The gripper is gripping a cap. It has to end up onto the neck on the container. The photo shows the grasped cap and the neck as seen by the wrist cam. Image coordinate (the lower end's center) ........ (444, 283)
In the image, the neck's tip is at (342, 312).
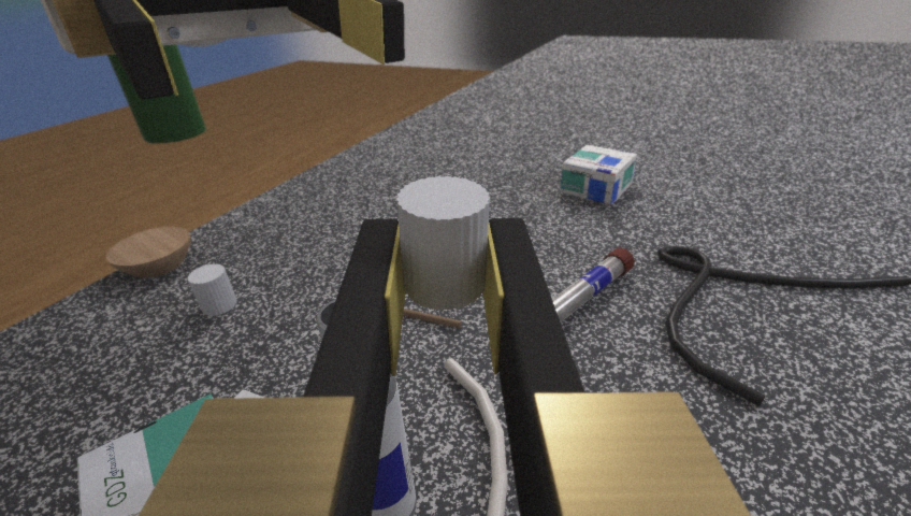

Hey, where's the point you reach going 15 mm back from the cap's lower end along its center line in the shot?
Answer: (443, 230)
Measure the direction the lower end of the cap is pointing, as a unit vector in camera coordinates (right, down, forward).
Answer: [0.00, 0.82, 0.58]
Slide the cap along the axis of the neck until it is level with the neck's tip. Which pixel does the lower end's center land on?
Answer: (446, 315)
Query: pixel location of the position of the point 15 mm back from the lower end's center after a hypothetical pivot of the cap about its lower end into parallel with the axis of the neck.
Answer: (440, 229)
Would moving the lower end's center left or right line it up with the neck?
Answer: left
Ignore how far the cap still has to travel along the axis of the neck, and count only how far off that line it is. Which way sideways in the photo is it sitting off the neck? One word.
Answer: right
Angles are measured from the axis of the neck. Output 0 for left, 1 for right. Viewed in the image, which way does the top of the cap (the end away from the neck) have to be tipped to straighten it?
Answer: 0
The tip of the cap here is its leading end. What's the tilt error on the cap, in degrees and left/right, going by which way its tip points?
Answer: 2° left
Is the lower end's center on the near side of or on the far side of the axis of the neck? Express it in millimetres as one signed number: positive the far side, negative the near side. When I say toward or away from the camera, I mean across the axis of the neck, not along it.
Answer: -8.3
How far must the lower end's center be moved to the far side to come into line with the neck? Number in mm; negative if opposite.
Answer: +8.3
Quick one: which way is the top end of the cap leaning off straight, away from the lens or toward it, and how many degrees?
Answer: Toward the lens, 2°
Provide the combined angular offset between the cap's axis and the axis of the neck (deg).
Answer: 3°
